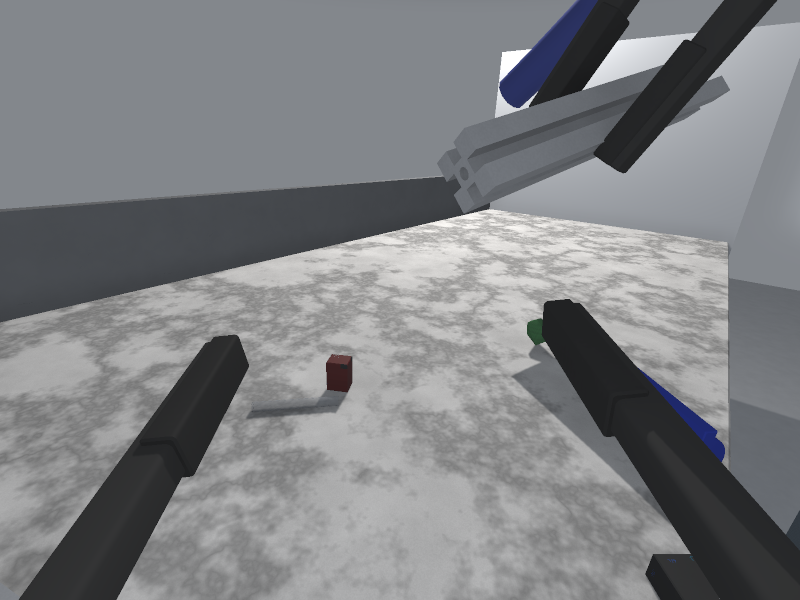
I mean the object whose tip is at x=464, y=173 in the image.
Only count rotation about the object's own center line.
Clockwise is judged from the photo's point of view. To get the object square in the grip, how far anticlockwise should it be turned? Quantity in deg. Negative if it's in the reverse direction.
27.6

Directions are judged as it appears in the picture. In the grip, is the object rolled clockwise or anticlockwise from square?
clockwise

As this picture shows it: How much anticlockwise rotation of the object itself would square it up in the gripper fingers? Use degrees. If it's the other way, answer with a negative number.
27.6

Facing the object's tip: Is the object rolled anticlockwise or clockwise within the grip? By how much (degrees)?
clockwise, 27.6 degrees
